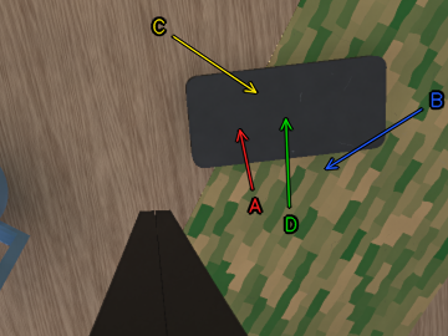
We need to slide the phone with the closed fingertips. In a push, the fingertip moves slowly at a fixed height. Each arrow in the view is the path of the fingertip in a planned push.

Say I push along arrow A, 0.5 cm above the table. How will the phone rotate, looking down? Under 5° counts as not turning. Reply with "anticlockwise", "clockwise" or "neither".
clockwise
